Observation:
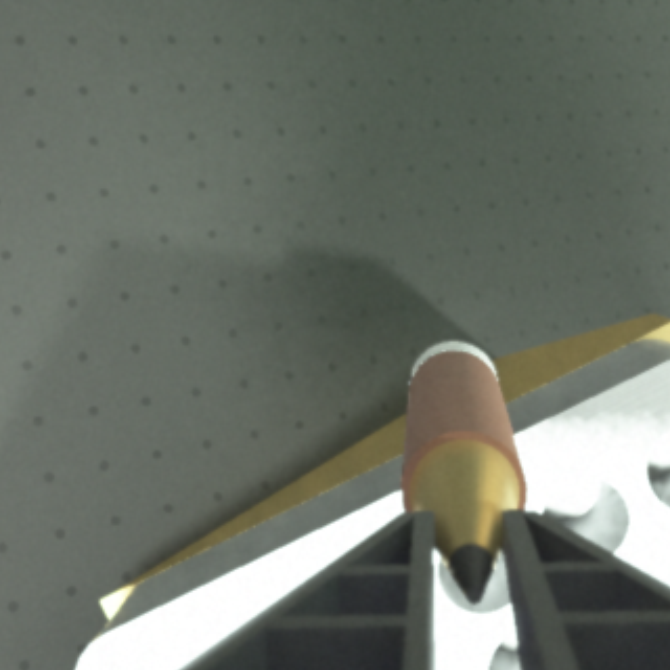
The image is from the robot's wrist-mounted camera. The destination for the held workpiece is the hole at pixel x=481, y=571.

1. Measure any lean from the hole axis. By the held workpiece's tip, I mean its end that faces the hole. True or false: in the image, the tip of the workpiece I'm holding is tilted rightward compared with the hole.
True

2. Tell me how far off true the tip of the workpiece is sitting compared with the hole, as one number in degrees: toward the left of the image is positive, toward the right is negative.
-2°

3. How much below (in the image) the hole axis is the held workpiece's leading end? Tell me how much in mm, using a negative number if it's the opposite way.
-41

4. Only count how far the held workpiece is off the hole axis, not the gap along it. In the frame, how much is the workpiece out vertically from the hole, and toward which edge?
41 mm, toward the top edge

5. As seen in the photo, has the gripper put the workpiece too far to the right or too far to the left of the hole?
It has put it too far to the left.

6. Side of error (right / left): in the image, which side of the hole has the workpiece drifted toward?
Left

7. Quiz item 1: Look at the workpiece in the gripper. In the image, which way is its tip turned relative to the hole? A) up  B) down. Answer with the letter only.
A

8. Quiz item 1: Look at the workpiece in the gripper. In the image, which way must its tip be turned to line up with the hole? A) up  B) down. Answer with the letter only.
B

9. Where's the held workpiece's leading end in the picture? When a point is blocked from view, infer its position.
(453, 383)

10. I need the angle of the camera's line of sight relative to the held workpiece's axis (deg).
11°

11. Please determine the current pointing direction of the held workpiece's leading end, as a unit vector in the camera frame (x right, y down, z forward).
[0.02, -0.14, 0.99]

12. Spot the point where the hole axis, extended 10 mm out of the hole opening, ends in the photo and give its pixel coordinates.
(484, 585)

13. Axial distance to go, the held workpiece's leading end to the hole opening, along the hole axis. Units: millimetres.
12 mm

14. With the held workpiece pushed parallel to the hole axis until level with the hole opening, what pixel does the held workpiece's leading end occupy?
(450, 376)

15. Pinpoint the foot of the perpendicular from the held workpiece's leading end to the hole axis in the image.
(485, 587)

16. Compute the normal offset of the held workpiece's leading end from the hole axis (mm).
42 mm
